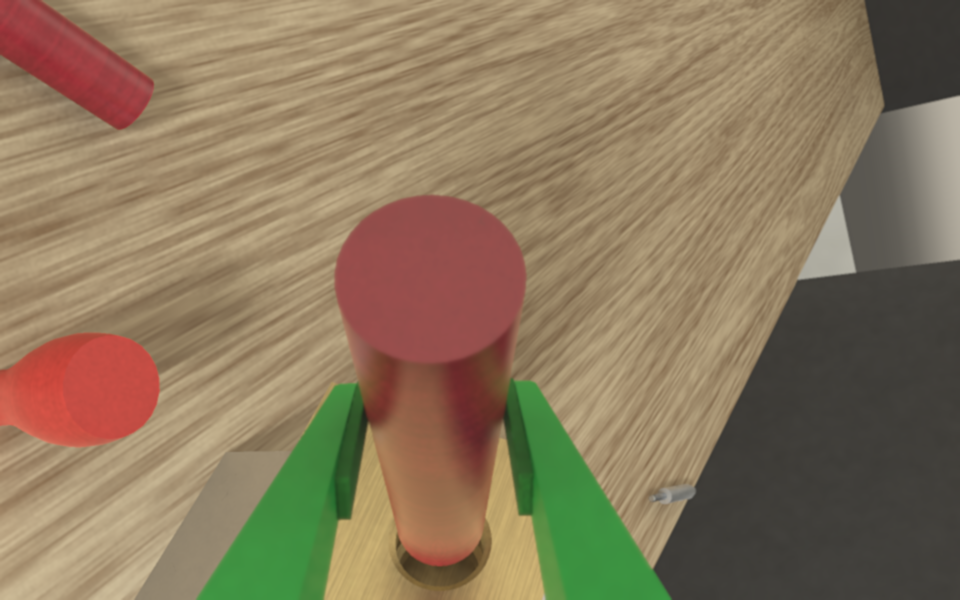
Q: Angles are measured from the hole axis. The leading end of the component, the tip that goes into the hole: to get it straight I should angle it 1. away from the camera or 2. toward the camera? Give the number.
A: 2
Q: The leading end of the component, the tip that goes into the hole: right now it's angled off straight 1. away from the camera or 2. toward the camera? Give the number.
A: 1
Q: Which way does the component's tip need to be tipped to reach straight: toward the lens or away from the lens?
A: Toward the lens, by 12°.
